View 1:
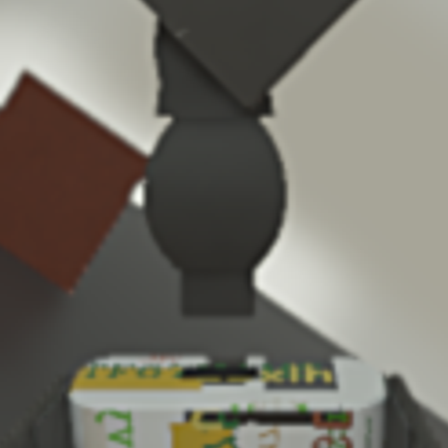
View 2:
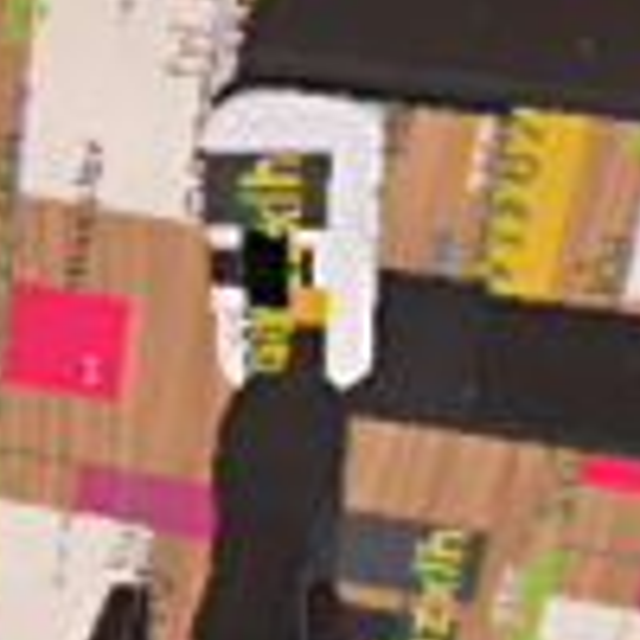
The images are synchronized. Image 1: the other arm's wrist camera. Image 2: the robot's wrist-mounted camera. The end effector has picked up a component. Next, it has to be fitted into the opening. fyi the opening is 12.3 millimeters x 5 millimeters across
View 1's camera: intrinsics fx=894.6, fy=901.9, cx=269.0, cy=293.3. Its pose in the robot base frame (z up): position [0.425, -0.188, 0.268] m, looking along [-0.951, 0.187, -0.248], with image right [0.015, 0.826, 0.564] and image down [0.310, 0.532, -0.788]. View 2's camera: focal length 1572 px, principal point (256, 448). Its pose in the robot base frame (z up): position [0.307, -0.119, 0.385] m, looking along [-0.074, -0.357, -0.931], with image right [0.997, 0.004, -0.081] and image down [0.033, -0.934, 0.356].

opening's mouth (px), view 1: (221, 372)
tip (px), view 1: (219, 314)
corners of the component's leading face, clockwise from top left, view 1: (185, 311), (254, 311), (253, 316), (183, 316)
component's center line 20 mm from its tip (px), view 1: (217, 176)
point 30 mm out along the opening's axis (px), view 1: (217, 181)
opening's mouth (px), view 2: (267, 270)
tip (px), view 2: (310, 354)
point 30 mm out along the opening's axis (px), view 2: (254, 503)
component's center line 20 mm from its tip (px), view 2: (277, 515)
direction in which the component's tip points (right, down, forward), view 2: [0.18, -0.81, 0.56]
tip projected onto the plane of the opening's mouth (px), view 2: (313, 270)
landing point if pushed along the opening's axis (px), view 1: (220, 386)

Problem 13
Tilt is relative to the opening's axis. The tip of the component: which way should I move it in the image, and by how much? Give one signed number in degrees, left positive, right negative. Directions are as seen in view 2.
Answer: 7.7°

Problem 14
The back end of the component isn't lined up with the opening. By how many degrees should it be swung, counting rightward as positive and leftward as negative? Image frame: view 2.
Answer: +7.7°

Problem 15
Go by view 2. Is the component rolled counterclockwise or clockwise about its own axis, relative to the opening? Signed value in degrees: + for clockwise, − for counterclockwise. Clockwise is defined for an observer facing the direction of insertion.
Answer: 0.3

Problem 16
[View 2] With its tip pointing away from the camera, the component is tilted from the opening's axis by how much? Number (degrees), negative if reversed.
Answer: -0.3

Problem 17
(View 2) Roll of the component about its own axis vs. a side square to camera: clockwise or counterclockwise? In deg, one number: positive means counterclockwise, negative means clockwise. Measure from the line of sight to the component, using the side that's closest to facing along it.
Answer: 6.8

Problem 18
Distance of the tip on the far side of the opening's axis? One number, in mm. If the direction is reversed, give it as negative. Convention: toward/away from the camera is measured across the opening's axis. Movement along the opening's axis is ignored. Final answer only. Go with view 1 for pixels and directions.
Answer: -5.0

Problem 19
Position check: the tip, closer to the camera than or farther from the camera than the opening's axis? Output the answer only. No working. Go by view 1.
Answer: closer

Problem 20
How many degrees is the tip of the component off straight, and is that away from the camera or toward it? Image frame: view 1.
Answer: 7.6°, toward the camera

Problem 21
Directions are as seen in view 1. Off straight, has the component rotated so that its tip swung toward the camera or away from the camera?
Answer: Toward the camera
